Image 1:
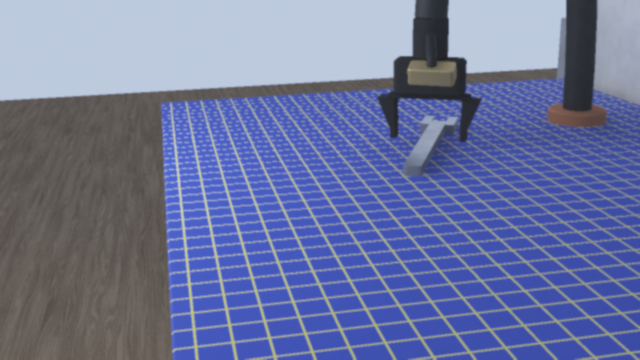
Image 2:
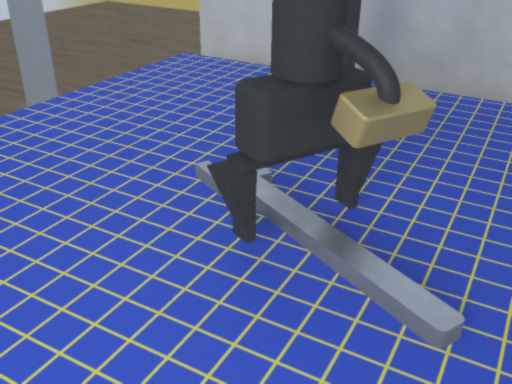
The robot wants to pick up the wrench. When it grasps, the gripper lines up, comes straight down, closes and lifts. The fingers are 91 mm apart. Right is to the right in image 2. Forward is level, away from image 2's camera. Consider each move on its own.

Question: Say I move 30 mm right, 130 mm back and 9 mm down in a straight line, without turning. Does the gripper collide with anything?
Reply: Yes

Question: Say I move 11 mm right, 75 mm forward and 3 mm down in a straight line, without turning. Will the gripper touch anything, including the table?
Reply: Yes.

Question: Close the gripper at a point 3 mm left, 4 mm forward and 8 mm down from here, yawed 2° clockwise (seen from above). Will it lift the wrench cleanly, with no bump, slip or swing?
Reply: Yes

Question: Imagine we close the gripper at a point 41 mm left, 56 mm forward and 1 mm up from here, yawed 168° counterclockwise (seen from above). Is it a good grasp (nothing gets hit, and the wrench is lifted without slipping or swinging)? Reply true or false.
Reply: false

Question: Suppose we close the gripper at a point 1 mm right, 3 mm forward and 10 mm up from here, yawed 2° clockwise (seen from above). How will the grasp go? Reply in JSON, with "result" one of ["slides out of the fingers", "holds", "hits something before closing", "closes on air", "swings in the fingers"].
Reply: {"result": "closes on air"}

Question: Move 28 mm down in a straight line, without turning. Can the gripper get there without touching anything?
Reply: No.

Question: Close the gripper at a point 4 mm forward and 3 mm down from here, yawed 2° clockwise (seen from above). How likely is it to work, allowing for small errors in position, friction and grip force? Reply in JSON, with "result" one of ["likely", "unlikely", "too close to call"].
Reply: {"result": "likely"}

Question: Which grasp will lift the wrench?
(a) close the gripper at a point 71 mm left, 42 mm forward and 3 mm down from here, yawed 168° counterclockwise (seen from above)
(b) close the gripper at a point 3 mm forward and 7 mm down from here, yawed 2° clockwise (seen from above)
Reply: (b)

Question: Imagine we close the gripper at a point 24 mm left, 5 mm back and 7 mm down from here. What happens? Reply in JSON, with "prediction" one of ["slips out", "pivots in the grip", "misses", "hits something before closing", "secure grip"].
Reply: {"prediction": "secure grip"}

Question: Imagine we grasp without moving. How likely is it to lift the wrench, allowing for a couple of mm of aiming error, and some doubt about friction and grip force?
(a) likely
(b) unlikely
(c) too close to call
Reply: c

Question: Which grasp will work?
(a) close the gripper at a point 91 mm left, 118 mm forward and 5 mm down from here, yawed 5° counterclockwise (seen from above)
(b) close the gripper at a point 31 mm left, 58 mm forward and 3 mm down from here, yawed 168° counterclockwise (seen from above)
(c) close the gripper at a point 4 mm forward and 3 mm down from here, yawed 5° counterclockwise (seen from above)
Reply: (c)

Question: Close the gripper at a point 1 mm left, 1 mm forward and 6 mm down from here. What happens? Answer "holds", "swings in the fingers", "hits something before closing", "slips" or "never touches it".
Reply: holds
